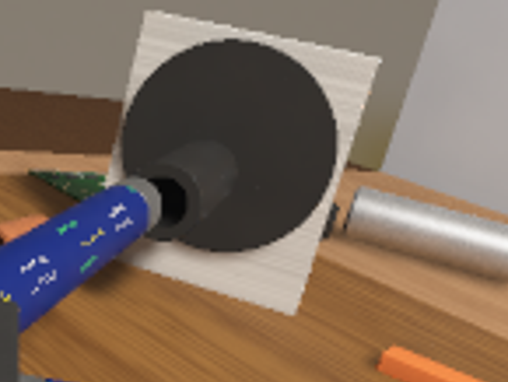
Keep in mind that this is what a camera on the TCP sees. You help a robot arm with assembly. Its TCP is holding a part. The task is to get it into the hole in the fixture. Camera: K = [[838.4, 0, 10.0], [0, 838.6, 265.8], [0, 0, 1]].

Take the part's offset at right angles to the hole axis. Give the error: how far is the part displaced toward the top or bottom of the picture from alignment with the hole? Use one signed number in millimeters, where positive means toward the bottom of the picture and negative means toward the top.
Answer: -5.6 mm
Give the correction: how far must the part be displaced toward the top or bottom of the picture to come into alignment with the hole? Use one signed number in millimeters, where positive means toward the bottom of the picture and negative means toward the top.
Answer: +5.6 mm
